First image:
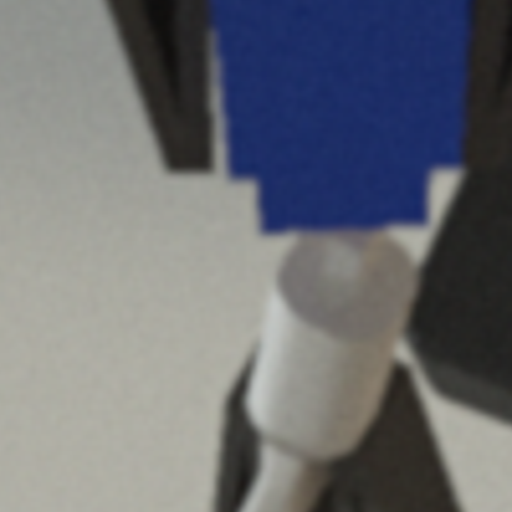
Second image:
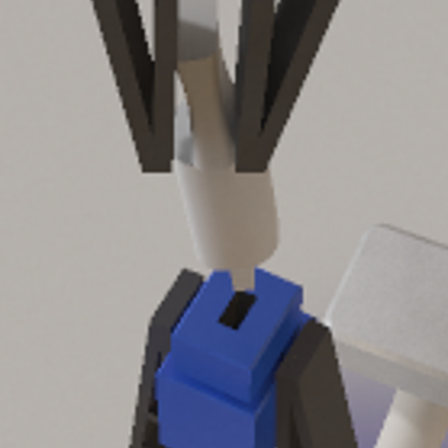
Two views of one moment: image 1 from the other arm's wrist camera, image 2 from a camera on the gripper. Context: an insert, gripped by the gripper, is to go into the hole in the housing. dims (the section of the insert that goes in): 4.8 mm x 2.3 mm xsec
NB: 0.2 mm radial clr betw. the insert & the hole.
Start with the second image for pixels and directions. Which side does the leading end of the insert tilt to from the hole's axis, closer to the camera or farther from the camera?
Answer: closer
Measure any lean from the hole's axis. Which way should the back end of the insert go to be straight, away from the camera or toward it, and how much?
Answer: Toward the camera, 5 degrees.
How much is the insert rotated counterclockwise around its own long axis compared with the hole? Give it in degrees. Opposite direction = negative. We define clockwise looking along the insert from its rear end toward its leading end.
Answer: 30
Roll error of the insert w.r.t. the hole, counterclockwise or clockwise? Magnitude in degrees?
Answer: counterclockwise, 30°
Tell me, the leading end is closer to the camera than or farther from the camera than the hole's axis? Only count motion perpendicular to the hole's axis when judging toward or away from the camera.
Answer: closer
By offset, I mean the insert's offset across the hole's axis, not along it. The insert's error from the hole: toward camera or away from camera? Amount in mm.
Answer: Toward camera, 1.7 mm.
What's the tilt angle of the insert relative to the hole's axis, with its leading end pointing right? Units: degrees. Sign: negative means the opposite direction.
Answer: 9
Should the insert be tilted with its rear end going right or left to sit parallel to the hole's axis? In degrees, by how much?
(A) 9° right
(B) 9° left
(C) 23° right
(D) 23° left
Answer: A
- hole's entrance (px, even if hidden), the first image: (340, 146)
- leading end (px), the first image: (363, 221)
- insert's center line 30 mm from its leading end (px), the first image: (295, 467)
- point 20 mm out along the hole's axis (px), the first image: (344, 336)
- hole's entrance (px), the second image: (237, 309)
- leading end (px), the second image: (244, 273)
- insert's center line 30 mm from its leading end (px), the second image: (198, 46)
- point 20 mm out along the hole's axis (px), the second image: (240, 193)
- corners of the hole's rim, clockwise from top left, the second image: (238, 288), (258, 297), (237, 331), (216, 322)
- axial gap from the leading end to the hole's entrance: 9.0 mm
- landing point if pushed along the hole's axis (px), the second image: (243, 322)
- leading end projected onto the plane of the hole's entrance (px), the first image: (362, 128)
